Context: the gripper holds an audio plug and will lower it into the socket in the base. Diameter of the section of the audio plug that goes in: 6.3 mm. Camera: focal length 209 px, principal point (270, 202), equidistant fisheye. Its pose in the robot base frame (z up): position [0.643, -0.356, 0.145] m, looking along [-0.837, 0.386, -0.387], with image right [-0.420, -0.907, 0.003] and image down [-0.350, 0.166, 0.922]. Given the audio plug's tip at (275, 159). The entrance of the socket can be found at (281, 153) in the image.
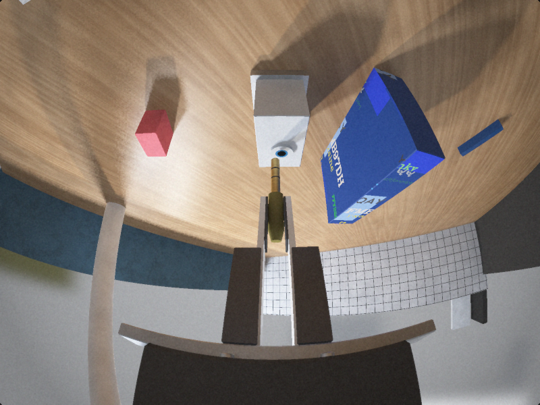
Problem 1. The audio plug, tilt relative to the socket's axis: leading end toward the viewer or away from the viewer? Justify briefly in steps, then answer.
If it were straight, the audio plug would be seen about 55° from end-on
It's seen about 53° from end-on
Its back end leans 55 - 53 = 2° toward the viewer, so its leading end points away from the viewer
So: Away

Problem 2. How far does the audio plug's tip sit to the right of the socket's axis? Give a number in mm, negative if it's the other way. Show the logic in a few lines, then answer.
Leading end at (275, 159), socket at (281, 153)
Gap along the axis ≈ 4.5 mm
Pushed straight in, it lands at (275, 154)
Its miss has a component of 6.6 px to the left
Scale that way ≈ 1.33 px/mm
Offset = 6.6 / 1.33 = 5.0 mm
So: -5.0

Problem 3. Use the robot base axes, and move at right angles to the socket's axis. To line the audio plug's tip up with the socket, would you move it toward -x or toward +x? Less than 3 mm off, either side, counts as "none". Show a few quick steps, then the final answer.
Move to the right ≈ 5.0 mm, along [-0.37, -0.93, 0.00]
Move away from the viewer ≈ -0.9 mm, along [-0.93, 0.37, 0.00]
x: 5.0 × -0.37 + -0.9 × -0.93 = -1.0 mm
So: none

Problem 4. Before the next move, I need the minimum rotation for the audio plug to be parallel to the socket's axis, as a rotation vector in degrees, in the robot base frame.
[-1, -3, 0]

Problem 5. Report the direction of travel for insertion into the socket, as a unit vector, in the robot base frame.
[0.00, 0.00, -1.00]

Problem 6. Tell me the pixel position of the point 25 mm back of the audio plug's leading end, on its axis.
(275, 188)

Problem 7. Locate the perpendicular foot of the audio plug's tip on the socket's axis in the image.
(281, 158)
